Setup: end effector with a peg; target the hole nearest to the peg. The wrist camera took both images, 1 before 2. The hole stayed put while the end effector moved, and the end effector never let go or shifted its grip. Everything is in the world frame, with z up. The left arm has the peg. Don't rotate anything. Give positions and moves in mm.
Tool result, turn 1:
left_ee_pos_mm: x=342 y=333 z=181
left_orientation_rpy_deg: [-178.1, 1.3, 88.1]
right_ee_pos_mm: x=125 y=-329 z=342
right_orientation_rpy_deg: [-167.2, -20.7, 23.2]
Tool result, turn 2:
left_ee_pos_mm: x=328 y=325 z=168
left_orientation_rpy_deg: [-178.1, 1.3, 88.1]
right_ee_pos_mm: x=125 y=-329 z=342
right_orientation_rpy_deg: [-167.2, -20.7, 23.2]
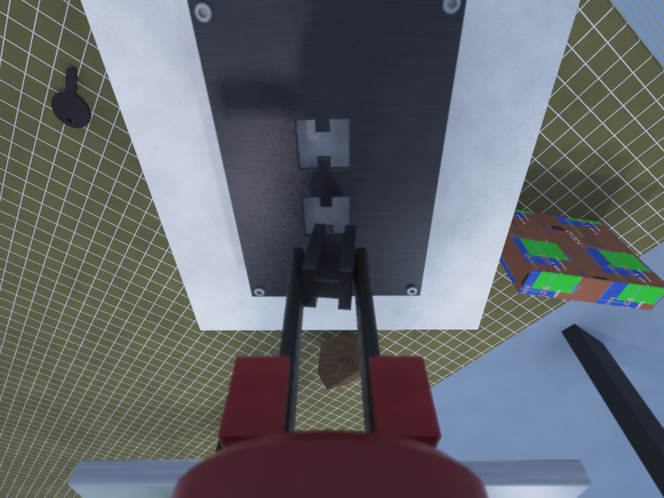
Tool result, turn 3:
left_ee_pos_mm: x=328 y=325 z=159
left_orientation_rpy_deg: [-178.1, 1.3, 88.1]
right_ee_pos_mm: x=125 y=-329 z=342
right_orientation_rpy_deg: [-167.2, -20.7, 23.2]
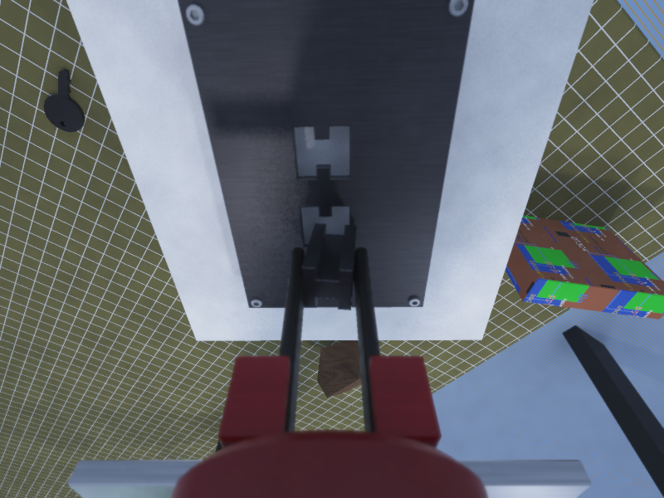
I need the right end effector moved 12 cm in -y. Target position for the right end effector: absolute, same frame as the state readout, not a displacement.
x=125 y=-449 z=342
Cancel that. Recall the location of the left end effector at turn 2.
x=328 y=325 z=168
